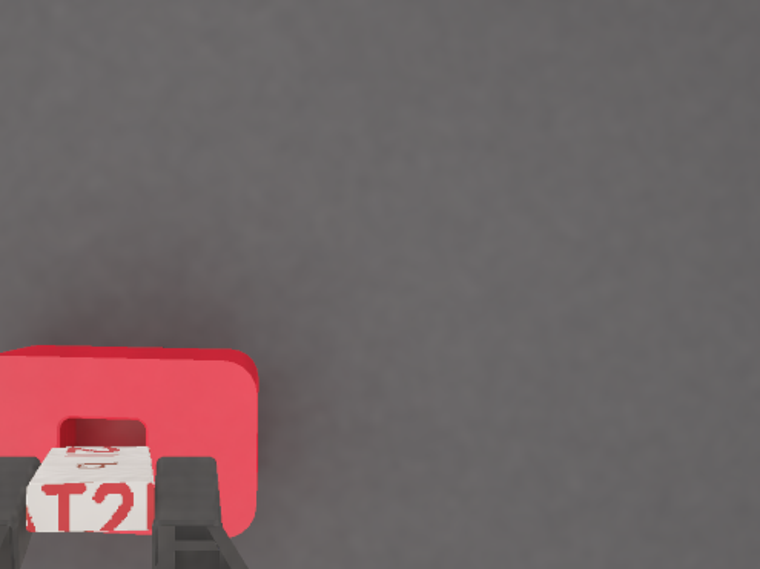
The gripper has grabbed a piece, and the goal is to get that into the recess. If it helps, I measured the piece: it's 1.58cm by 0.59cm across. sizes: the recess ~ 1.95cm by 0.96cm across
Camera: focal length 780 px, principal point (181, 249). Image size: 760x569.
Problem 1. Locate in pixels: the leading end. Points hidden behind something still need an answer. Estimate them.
(99, 466)
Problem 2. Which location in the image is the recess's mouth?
(102, 441)
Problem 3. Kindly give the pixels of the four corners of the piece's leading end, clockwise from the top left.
(49, 447), (150, 446), (150, 484), (49, 485)
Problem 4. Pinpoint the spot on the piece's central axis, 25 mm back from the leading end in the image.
(91, 503)
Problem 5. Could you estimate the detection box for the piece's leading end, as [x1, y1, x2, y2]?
[49, 446, 150, 485]
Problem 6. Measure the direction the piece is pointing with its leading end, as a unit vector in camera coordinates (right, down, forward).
[-0.06, 0.09, 0.99]
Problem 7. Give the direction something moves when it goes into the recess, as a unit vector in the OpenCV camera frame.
[0.11, 0.06, 0.99]
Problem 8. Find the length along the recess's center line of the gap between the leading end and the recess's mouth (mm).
49.4 mm
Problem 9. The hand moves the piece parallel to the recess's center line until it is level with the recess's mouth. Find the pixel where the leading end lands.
(146, 417)
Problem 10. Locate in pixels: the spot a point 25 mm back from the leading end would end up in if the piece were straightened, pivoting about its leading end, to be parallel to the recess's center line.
(58, 509)
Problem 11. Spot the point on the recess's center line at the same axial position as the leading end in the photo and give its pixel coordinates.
(37, 499)
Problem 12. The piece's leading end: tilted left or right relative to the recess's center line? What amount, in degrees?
left, 10 degrees
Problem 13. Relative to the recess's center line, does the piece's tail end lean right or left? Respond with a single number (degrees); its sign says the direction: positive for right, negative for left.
10
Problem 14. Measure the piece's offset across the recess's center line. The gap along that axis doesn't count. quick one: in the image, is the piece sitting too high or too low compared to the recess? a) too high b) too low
a
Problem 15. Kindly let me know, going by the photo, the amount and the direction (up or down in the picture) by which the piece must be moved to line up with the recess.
Down, 5.5 mm
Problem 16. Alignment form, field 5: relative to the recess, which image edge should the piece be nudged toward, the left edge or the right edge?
Left edge
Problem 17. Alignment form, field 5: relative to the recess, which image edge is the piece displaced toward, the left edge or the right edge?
Right edge
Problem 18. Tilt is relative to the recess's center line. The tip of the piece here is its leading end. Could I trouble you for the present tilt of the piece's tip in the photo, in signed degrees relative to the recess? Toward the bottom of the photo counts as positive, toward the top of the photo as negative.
+2°
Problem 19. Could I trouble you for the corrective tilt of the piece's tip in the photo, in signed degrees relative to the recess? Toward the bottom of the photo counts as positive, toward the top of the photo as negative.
-2°
